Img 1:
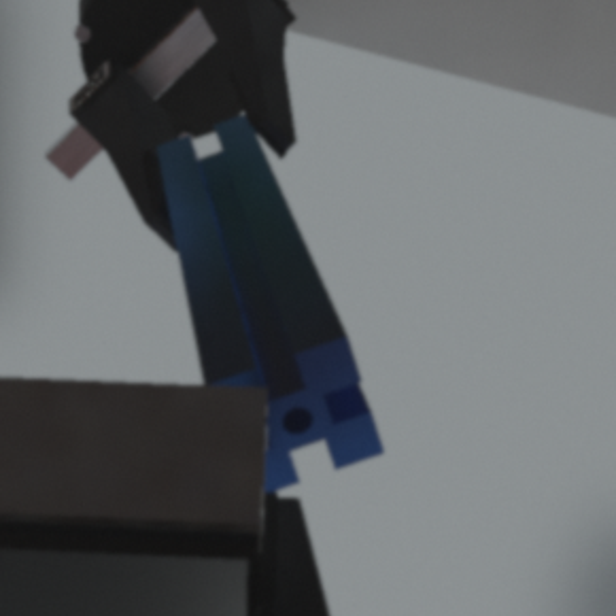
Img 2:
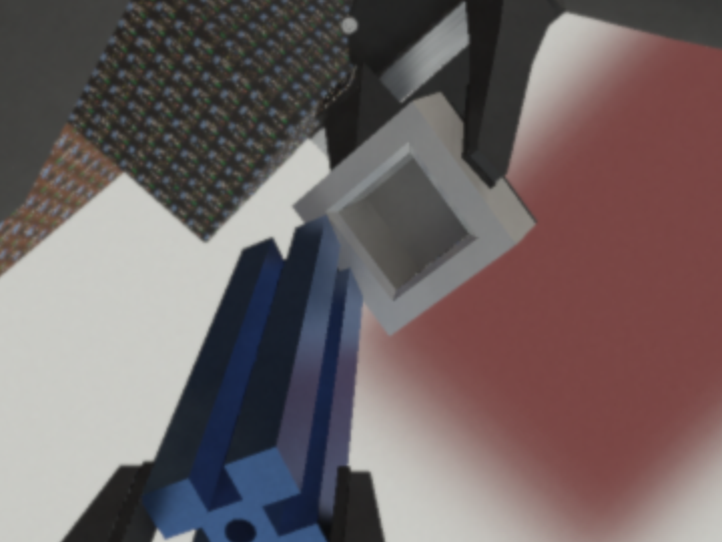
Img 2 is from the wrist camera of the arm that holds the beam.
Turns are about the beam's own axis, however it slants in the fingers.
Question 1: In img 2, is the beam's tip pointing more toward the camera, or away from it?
Away
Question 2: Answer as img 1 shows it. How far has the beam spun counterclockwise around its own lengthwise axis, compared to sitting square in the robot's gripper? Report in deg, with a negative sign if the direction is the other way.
-24
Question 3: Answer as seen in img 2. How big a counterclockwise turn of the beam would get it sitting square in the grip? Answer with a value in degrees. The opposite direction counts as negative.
-24
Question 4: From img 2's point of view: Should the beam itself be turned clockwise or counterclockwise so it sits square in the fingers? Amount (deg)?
Clockwise, 24 deg
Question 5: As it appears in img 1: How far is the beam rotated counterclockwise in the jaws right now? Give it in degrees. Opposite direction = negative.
-24
